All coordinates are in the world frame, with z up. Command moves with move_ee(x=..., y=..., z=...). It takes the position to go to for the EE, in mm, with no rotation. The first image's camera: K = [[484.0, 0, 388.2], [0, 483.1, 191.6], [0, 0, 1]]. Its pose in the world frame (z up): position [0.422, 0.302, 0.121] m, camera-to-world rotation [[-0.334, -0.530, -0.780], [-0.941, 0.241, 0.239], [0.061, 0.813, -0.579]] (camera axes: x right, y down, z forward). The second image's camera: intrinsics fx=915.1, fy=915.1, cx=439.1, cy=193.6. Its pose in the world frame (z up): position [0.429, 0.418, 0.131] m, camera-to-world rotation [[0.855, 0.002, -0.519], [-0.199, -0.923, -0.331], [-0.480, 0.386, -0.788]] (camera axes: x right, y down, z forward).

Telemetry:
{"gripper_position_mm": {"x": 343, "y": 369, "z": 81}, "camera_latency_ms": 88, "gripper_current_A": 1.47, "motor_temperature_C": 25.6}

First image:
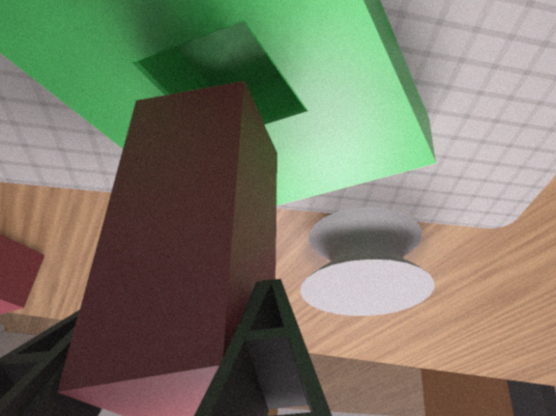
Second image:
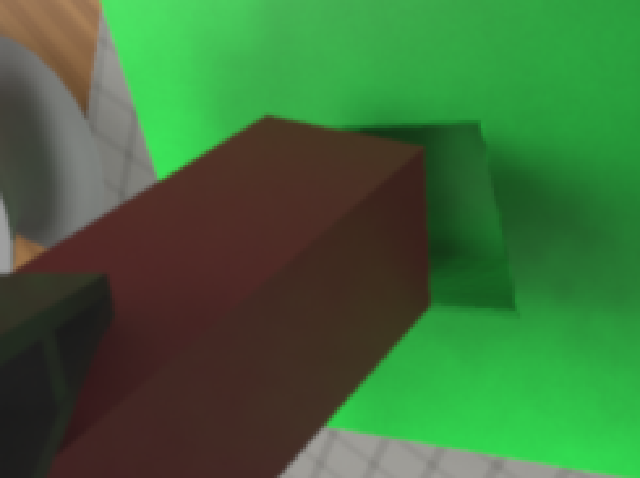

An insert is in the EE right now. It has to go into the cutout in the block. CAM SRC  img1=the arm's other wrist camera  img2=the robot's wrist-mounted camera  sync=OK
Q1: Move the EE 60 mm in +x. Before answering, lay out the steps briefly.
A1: Now at {"x": 343, "y": 369, "z": 81}
Move by {"x": 60, "y": 0, "z": 0}
x: 343 + 60 = 403
y: 369 + 0 = 369
z: 81 + 0 = 81
Final answer: move_ee(x=403, y=369, z=81)
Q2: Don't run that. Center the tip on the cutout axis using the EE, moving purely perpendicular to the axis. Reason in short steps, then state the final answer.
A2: Now at {"x": 343, "y": 369, "z": 81}
Move by {"x": 4, "y": -6, "z": 0}
x: 343 + 4 = 347
y: 369 - 6 = 363
z: 81 + 0 = 81
Final answer: move_ee(x=347, y=363, z=81)
